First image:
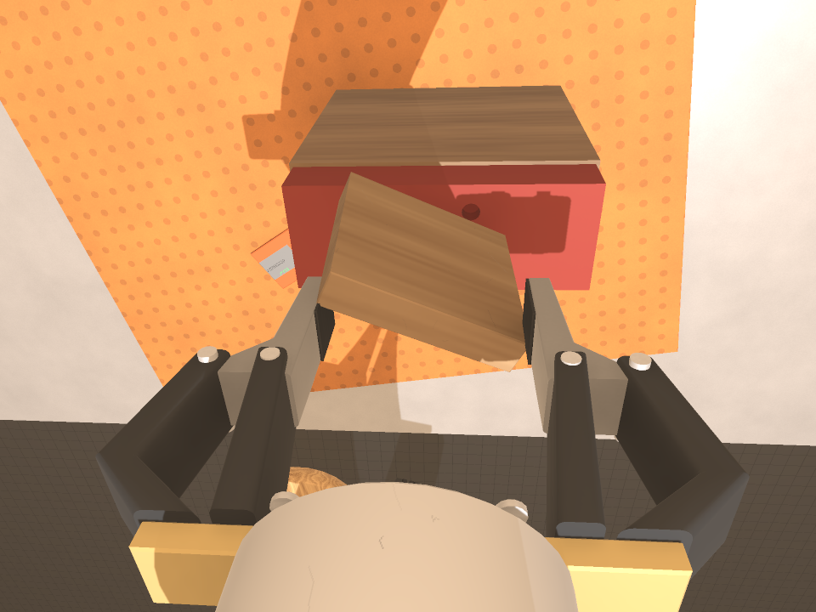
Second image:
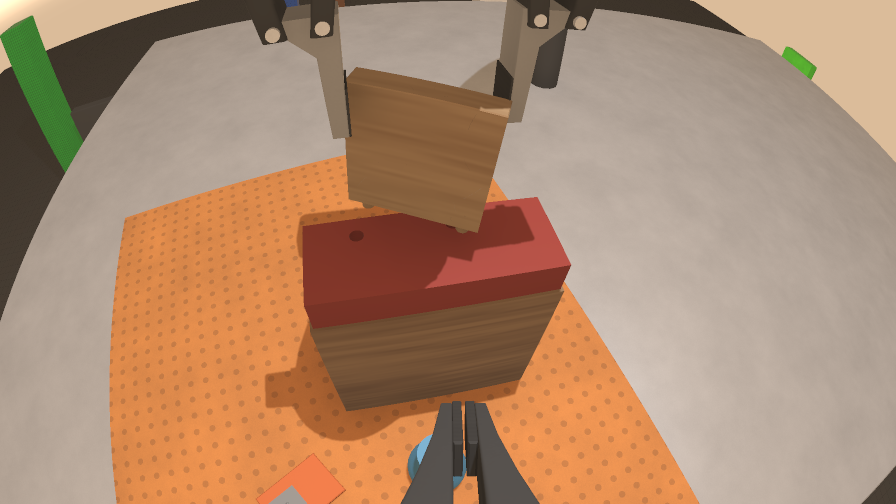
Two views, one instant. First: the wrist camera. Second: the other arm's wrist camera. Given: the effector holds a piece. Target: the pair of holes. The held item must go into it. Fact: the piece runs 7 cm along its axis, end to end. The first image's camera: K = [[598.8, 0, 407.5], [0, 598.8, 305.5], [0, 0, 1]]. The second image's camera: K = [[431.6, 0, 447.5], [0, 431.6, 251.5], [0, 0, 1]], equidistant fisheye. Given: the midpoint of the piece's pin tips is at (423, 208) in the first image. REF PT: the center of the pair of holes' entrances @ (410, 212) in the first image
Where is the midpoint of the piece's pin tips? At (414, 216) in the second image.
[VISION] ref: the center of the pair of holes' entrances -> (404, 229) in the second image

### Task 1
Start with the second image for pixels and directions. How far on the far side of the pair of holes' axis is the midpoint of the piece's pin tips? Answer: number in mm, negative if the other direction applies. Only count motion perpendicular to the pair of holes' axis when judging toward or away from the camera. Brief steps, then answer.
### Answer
The second image: leading end at (414, 216), pair of holes at (404, 229)
The first image: leading end at (423, 208), pair of holes at (410, 212)
Let g be the gap along the axis, d the offset away from the second image's camera, and s the offset to the right in the second image
s ≈ 4.6 mm
In the second image it looks 5.8 mm out along the axis: 0.67 g + 0.74 d - 0.01 s = 5.8
In the first image it looks -2.0 mm out along the axis: 0.43 g - 0.9 d - 0.02 s = -2.0
Solving: g = 4.2 mm, d = 4.1 mm
Answer: +4.1

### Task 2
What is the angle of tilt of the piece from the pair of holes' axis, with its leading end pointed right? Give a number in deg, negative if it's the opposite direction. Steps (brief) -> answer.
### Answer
Leading end at (414, 216)
50 mm back along its center line: (423, 131)
If it were straight, that would be at (414, 128)
The difference has a component of 8.3 px right
At about 2.58 px/mm, that's 8.3 / 2.58 = 3.2 mm
Its tail end leans asin(3.2 / 50) = 4° that way, so its leading end points left
Answer: -4

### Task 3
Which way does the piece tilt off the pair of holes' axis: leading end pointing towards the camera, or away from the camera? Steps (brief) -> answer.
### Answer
If it were straight, the piece would be seen about 44° from end-on
It's seen about 42° from end-on
Its tail end leans 44 - 42 = 2° towards the camera, so its leading end points away from the camera
Answer: away

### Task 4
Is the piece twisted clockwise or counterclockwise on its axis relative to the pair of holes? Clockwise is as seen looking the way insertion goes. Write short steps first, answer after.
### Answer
Across its leading end, its midline runs from (363, 203) to (467, 230)
Matched to the pair of holes, that would run from (359, 221) to (467, 212)
So it's rolled about 26° clockwise
Answer: clockwise

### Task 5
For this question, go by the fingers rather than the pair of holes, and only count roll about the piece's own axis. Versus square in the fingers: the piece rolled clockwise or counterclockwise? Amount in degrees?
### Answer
clockwise, 26°
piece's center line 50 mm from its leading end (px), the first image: (424, 285)
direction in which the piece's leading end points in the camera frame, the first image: [0.01, -0.60, 0.80]
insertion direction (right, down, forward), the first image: [0.07, -0.56, 0.82]
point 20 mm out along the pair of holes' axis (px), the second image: (404, 198)
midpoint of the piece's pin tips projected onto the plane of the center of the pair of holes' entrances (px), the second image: (414, 222)
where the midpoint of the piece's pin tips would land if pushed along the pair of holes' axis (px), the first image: (423, 204)

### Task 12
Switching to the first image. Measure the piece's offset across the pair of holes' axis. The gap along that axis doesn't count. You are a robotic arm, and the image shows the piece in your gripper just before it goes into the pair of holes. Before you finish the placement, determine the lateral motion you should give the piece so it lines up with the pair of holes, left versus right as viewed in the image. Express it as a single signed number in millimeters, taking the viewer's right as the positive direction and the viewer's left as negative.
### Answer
-4.6 mm

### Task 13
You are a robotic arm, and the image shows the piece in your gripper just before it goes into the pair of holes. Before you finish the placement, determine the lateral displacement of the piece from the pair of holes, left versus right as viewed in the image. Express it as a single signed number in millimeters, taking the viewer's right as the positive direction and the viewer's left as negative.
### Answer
+4.6 mm
